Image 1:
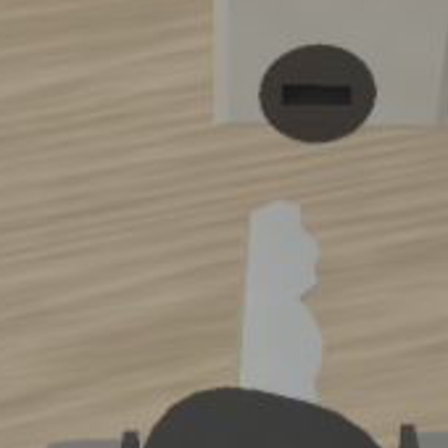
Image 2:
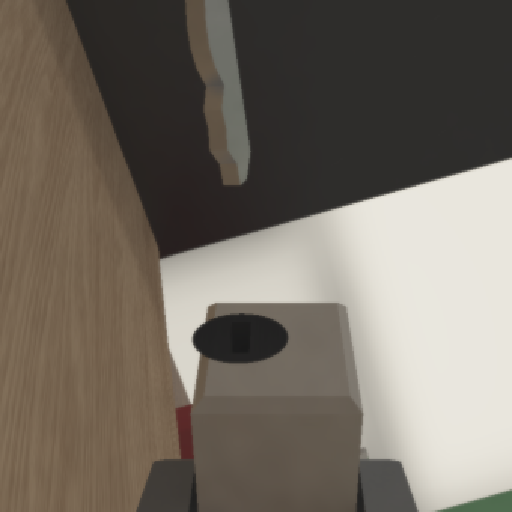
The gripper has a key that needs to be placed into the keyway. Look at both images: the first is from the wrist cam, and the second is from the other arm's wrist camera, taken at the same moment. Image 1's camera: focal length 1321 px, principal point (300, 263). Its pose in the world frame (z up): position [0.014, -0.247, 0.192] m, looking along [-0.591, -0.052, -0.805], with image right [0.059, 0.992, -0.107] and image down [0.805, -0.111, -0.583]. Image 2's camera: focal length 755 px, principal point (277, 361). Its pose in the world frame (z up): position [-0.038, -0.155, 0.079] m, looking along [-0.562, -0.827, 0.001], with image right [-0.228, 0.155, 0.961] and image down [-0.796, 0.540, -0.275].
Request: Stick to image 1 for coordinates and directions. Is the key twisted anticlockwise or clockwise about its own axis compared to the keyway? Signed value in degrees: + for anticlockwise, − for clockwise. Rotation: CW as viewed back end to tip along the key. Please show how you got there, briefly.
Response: Across its tip, its midline runs from (274, 207) to (296, 213)
Matched to the keyway, that would run from (273, 209) to (296, 210)
So it's rolled about 18° clockwise
Final answer: -18
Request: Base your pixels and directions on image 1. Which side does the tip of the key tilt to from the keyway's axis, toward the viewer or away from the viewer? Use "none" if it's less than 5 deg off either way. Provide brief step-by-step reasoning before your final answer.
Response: If it were straight, the key would be seen about 38° from end-on
It's seen about 46° from end-on
Its back end leans 46 - 38 = 8° away from the viewer, so its tip points toward the viewer
Final answer: toward
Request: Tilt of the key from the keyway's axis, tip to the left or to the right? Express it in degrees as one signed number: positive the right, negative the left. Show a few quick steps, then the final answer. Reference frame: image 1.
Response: Tip at (285, 210)
20 mm back along its center line: (278, 355)
If it were straight, that would be at (290, 337)
The difference has a component of 12.7 px to the left
At about 10.27 px/mm, that's 12.7 / 10.27 = 1.2 mm
Its back end leans asin(1.2 / 20) = 3° that way, so its tip points to the right
Final answer: 3
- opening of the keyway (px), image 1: (317, 95)
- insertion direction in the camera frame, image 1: [-0.03, -0.65, 0.76]
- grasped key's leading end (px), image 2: (235, 182)
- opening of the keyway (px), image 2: (240, 337)
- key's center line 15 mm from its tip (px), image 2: (216, 67)
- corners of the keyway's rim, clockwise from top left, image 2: (231, 322), (251, 322), (249, 353), (228, 353)
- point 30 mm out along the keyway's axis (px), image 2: (234, 135)
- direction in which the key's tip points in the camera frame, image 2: [0.13, 0.86, 0.50]
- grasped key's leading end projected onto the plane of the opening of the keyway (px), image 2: (239, 322)
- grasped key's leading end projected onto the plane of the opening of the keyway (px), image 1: (280, 96)
